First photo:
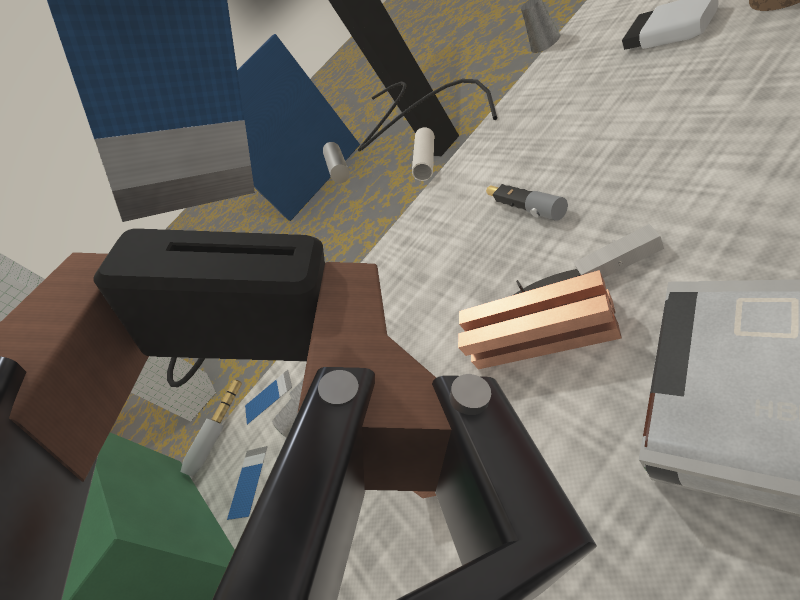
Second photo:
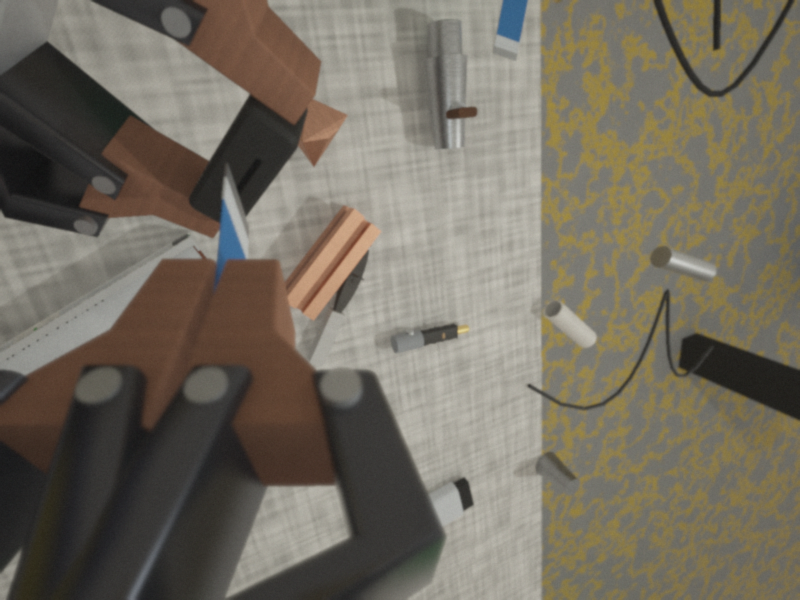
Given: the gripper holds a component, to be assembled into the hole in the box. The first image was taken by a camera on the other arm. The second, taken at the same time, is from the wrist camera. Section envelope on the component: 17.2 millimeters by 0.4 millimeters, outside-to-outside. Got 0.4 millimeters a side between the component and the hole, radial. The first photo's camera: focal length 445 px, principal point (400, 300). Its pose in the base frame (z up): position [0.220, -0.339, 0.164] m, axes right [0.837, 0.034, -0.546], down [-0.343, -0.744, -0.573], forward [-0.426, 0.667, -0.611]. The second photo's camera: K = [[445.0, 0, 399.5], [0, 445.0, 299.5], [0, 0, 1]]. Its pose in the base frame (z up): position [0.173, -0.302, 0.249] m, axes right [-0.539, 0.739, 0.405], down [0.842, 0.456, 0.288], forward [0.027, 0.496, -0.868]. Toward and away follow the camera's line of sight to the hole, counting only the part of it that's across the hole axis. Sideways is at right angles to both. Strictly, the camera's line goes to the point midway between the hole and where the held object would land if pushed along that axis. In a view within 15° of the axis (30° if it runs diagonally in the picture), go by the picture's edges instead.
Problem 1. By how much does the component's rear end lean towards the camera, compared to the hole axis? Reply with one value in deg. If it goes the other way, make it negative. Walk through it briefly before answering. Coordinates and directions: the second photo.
If it were straight, the component would be seen about 38° from end-on
It's seen about 42° from end-on
Its rear end leans 42 - 38 = 4° farther from the camera, so its leading end points closer to the camera
So: -4

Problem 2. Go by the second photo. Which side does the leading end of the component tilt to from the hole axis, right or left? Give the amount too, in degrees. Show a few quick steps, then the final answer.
Leading end at (238, 197)
10 mm back along its center line: (235, 232)
If it were straight, that would be at (225, 227)
The difference has a component of 11.3 px right
At about 5.62 px/mm, that's 11.3 / 5.62 = 2.0 mm
Its rear end leans asin(2.0 / 10) = 12° that way, so its leading end points left
So: 12 degrees left

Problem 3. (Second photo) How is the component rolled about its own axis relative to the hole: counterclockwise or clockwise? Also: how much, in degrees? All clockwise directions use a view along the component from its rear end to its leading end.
40 degrees counterclockwise

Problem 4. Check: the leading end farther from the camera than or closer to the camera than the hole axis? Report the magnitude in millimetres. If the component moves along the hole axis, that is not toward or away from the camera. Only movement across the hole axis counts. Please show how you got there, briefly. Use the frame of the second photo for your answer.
The second photo: leading end at (238, 197), hole at (239, 188)
The first photo: leading end at (193, 205), hole at (231, 248)
Let g be the gap along the axis, d the offset away from the second photo's camera, and s the offset to the right in the second photo
s ≈ 0.5 mm
In the second photo it looks 1.8 mm out along the axis: 0.59 g + 0.8 d = 1.8
In the first photo it looks 6.7 mm out along the axis: 0.77 g - 0.18 d + 0.61 s = 6.7
Solving: g = 7.5 mm, d = -3.3 mm
So: 3.3 mm closer
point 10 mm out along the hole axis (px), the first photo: (213, 190)
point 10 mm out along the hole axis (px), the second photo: (228, 214)
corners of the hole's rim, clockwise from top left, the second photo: (256, 158), (261, 161), (224, 215), (218, 212)
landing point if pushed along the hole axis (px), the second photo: (246, 178)
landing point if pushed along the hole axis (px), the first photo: (209, 248)
